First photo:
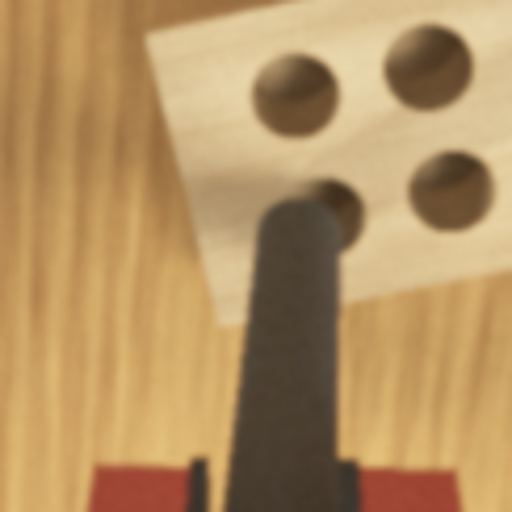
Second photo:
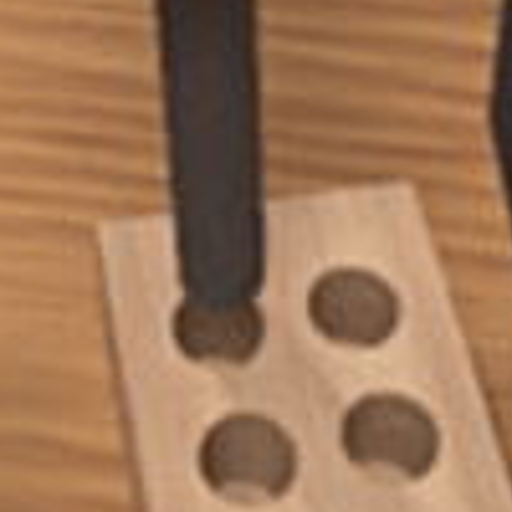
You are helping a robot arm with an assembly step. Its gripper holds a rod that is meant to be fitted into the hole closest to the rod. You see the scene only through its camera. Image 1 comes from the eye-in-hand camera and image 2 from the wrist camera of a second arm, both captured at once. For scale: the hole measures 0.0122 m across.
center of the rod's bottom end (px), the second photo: [221, 271]

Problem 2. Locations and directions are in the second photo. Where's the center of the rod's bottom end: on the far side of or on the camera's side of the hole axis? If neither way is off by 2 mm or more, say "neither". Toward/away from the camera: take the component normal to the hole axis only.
far side

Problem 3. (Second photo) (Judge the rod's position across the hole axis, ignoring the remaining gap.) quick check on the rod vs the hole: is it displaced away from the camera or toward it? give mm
away from the camera, 3 mm
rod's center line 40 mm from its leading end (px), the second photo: [209, 63]
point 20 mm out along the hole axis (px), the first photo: [327, 273]
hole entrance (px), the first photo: [323, 218]
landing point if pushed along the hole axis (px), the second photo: [220, 303]
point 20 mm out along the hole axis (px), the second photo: [223, 238]
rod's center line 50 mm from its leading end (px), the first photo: [284, 435]

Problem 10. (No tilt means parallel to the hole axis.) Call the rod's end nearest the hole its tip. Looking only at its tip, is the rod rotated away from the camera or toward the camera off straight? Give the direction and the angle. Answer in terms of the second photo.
Toward the camera, 2.2°

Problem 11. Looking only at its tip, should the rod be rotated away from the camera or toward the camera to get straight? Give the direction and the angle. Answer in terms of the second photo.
Away from the camera, 2.2°
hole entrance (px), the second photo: [218, 327]

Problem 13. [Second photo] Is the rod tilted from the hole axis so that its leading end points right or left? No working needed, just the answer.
right

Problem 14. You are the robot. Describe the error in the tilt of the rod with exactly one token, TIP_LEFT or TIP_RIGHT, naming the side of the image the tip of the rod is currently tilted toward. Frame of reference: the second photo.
TIP_RIGHT
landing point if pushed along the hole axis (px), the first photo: [298, 216]
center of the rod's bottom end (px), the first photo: [298, 236]
